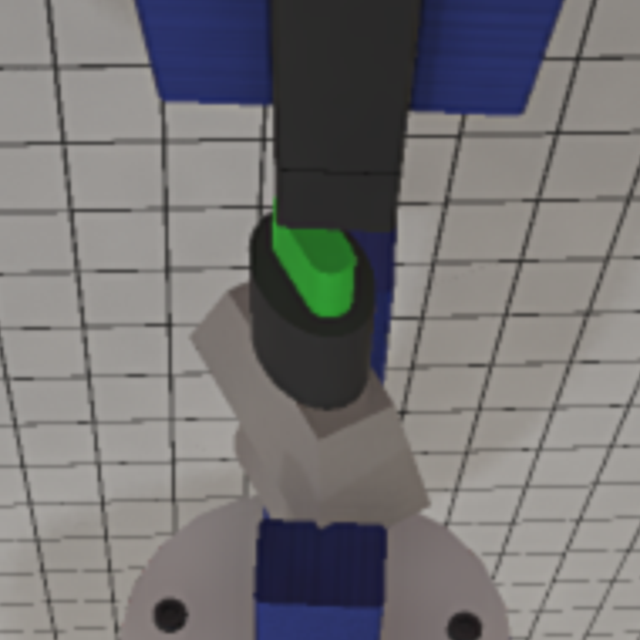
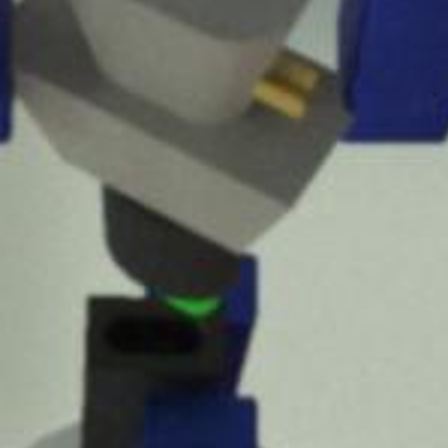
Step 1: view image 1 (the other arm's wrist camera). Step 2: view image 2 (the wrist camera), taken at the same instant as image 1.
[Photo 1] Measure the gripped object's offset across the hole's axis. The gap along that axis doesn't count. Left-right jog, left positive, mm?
-1.6 mm

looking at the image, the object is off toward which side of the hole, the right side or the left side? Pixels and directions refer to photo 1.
the left side

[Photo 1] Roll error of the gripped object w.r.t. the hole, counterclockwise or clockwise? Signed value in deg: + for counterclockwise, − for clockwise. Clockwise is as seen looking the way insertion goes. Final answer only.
-31

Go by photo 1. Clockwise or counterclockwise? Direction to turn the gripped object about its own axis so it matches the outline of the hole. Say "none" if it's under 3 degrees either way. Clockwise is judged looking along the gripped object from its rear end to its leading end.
counterclockwise

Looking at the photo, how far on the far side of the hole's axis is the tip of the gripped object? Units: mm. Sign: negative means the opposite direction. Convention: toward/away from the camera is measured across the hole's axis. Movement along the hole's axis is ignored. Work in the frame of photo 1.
0.8

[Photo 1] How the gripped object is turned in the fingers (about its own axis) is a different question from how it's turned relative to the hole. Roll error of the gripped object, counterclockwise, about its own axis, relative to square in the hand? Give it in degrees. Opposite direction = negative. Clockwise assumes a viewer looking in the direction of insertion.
-31

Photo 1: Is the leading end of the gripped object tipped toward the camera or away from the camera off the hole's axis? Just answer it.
away

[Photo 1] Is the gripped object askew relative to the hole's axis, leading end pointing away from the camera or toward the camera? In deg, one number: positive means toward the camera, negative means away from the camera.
-4
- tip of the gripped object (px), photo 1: (313, 227)
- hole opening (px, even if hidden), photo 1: (339, 140)
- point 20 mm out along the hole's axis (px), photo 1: (331, 300)
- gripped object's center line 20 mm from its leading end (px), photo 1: (309, 376)
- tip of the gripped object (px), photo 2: (172, 283)
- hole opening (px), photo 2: (155, 333)
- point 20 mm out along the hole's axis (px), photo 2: (171, 207)
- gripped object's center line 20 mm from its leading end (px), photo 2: (174, 135)
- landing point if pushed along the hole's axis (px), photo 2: (162, 349)
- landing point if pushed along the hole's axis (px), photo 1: (315, 130)

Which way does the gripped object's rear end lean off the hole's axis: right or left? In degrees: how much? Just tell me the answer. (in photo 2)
4 degrees left
